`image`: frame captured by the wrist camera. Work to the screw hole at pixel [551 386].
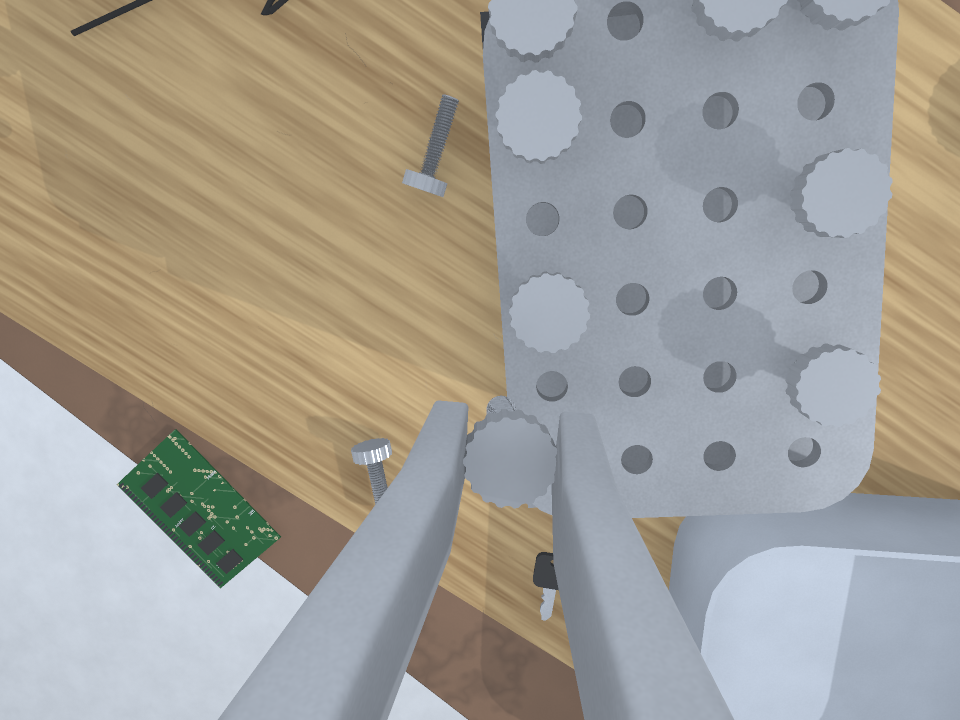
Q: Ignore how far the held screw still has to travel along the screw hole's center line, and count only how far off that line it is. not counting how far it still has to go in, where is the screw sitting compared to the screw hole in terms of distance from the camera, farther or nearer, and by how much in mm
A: farther, 4.8 mm
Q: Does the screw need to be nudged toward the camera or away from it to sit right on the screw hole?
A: Toward it
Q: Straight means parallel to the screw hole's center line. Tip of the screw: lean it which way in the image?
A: Right
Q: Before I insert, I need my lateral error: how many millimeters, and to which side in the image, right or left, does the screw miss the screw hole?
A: 13.6 mm, left
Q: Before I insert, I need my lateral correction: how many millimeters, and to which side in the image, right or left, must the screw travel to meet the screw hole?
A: 13.6 mm, right
